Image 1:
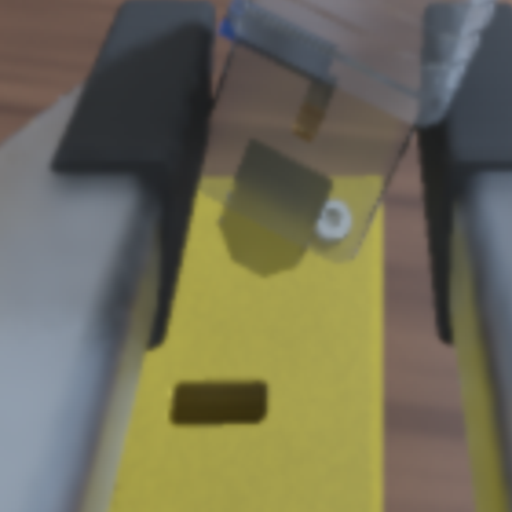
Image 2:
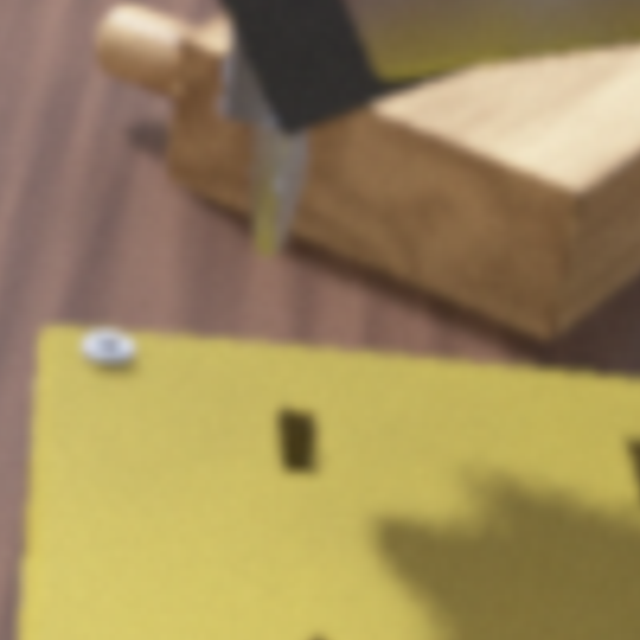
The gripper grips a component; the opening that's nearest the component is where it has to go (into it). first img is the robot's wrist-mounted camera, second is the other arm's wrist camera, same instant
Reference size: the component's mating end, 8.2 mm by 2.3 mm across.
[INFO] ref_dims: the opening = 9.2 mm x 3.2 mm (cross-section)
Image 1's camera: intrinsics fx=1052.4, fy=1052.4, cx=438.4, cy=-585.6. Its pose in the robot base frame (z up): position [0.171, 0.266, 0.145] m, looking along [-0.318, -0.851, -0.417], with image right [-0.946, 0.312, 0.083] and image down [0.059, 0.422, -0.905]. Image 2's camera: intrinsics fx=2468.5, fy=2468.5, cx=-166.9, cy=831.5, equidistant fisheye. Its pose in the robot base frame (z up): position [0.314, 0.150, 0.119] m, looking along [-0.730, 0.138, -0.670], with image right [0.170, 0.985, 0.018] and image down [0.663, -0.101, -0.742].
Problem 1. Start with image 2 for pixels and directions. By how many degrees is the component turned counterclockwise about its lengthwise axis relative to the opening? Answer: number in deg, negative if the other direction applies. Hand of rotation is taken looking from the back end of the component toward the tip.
-19
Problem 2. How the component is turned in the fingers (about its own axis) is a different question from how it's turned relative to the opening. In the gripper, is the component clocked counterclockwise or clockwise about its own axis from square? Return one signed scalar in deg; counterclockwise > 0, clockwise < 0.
-19
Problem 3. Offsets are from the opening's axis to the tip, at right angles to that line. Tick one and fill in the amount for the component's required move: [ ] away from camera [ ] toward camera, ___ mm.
Toward camera, 1.9 mm
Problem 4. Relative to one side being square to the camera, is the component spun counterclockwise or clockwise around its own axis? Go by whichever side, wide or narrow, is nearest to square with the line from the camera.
Clockwise
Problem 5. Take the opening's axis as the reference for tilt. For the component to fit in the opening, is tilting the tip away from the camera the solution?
Yes
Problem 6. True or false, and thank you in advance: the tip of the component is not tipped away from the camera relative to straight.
True
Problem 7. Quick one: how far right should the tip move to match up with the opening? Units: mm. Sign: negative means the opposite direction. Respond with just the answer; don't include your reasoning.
+4.2
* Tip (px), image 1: (249, 264)
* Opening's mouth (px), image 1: (218, 402)
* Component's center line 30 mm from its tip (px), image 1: (334, 56)
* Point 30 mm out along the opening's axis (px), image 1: (217, 217)
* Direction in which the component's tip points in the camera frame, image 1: [-0.30, 0.87, 0.38]
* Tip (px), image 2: (270, 251)
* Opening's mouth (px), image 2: (300, 440)
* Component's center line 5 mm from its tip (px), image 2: (276, 186)
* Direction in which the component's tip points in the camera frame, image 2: [-0.03, 0.87, 0.49]
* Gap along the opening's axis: 15.1 mm
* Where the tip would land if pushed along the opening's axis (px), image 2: (248, 420)
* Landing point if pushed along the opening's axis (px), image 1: (248, 350)
